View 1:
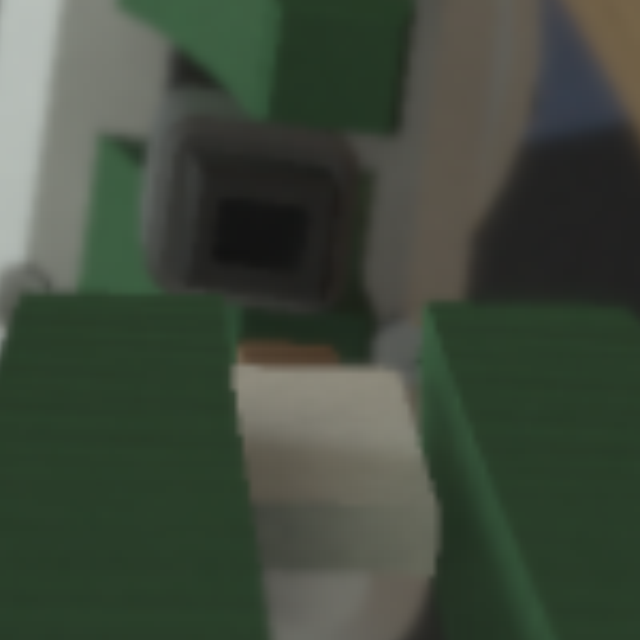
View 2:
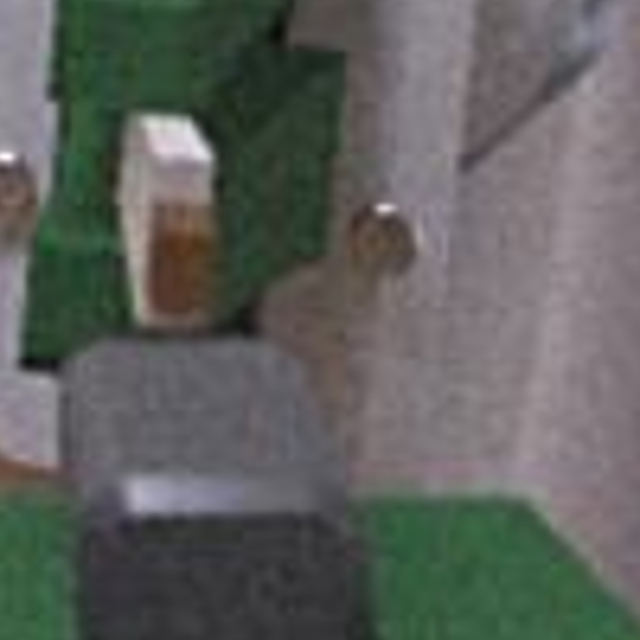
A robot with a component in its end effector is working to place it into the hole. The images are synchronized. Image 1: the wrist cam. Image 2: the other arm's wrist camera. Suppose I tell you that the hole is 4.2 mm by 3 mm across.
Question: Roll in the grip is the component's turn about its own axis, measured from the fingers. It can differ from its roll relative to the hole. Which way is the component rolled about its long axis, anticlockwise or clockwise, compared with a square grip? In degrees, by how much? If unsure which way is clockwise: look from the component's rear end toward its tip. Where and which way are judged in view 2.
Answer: 0 degrees
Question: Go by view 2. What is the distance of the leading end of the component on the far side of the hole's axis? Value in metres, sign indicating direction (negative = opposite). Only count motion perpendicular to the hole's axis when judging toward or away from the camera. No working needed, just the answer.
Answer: +0.0007
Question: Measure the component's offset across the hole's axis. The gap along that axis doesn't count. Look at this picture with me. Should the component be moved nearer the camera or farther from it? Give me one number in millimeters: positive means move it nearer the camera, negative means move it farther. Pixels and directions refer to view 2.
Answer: +0.7 mm
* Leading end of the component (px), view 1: (285, 376)
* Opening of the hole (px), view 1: (260, 235)
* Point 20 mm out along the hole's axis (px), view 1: (286, 300)
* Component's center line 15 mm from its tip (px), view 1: (310, 451)
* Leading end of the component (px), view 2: (185, 274)
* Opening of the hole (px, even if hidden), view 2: (167, 423)
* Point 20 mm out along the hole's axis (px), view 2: (134, 290)
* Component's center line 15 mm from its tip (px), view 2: (162, 199)
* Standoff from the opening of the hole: 0.0232 m
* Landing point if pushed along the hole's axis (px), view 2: (233, 425)
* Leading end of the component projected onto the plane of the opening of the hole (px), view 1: (255, 288)
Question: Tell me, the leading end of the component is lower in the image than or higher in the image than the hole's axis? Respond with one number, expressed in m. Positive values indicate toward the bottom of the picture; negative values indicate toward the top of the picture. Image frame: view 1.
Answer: +0.0024
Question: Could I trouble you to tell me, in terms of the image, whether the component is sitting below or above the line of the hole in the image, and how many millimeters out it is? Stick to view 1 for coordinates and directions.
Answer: Below, 2.4 mm
